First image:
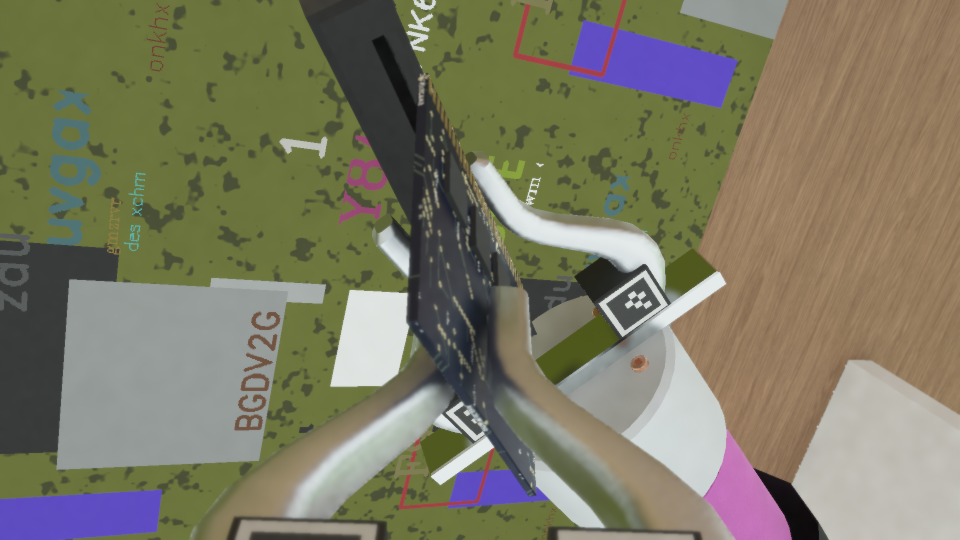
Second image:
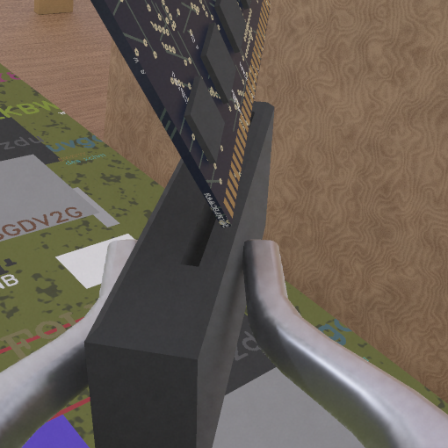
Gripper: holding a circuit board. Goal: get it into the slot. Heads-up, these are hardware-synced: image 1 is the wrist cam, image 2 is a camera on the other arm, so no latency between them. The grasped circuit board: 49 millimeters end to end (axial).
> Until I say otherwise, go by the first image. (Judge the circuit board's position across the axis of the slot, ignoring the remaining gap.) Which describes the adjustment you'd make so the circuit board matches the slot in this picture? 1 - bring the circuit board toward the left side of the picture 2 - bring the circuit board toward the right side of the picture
1

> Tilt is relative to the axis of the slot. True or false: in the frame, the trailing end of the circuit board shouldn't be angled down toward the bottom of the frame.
True

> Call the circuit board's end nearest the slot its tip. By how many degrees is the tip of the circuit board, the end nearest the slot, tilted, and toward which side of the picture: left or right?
13° to the right

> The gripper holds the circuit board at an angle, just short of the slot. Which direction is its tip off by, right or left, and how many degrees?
Right, 13 degrees

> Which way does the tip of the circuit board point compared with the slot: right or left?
Right

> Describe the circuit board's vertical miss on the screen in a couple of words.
Too far up

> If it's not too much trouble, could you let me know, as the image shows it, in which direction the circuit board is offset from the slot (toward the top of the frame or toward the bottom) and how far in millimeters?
Toward the top of the frame, 1.7 mm

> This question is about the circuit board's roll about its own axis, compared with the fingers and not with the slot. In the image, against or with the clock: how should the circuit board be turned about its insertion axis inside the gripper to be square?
with the clock

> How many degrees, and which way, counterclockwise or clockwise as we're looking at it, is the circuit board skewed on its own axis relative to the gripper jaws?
18 degrees counterclockwise
